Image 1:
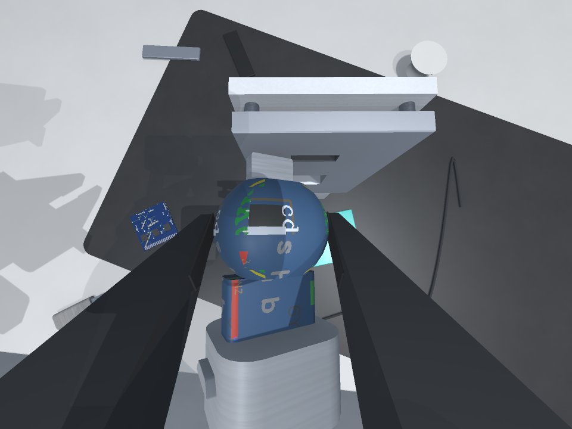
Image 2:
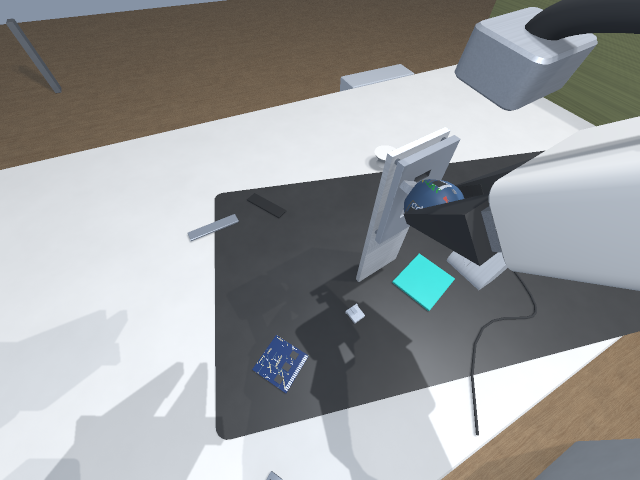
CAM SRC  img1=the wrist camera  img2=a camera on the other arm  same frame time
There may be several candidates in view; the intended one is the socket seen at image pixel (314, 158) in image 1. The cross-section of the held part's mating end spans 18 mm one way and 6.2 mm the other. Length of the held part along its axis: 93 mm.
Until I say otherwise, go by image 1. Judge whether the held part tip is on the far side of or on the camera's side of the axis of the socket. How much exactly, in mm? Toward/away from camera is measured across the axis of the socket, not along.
2.4 mm to the camera's side

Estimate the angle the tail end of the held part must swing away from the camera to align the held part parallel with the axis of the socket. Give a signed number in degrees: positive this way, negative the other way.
0

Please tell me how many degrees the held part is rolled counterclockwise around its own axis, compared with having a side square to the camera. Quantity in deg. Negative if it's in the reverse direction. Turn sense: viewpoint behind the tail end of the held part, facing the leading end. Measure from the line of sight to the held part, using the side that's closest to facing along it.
-25

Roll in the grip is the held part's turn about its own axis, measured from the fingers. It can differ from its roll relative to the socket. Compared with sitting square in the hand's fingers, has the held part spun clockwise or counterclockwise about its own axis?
Clockwise

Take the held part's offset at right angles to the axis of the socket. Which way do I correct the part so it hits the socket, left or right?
right

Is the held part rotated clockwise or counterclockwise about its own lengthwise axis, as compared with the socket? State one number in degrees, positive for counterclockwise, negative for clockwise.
-28

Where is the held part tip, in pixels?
x=270, y=157

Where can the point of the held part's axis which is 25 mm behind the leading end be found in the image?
x=270, y=218

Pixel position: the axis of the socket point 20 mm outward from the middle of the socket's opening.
x=315, y=206

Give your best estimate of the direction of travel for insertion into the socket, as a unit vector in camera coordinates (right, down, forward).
[-0.01, -1.00, 0.10]

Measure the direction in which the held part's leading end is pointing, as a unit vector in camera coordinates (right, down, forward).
[-0.01, -1.00, 0.10]

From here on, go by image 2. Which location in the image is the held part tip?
x=406, y=183

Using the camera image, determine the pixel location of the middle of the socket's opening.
x=421, y=177

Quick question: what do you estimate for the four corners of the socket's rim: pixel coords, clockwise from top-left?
x=415, y=177, x=430, y=169, x=428, y=176, x=412, y=184

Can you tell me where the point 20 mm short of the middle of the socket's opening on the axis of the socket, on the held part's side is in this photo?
x=440, y=191

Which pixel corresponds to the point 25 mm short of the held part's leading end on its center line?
x=429, y=202

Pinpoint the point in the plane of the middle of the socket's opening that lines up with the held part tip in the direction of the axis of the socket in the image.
x=406, y=183

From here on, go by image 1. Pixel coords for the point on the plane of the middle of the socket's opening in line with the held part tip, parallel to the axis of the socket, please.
x=270, y=157

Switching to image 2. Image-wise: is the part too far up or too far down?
Too far down

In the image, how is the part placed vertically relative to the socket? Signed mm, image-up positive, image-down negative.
-11.6 mm
